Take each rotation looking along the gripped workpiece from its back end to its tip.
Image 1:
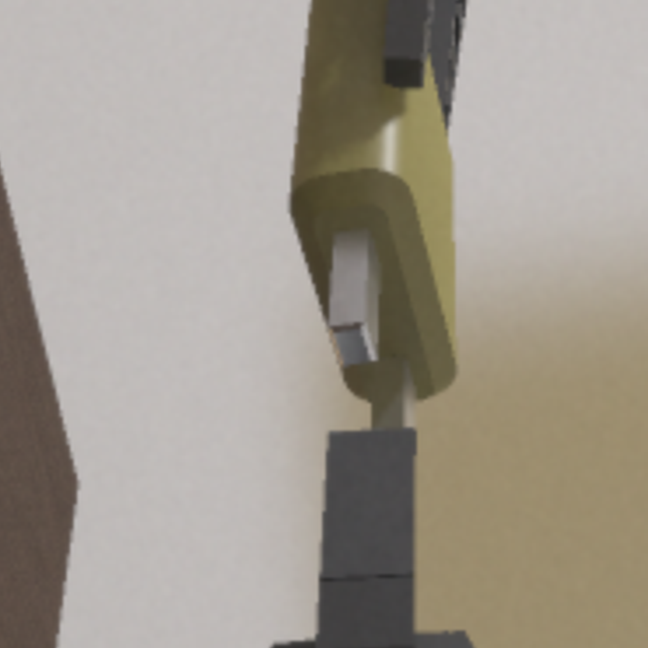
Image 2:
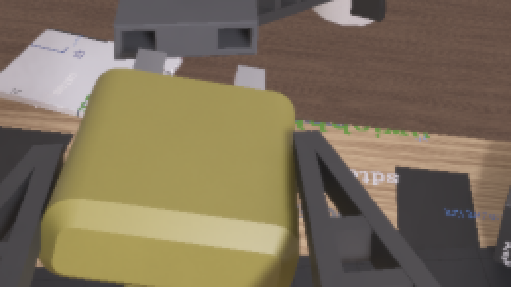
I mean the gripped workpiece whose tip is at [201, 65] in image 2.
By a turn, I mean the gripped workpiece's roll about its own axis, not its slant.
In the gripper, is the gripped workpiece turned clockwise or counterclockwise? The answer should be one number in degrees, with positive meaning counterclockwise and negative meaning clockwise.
-11

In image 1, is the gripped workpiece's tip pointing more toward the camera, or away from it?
toward
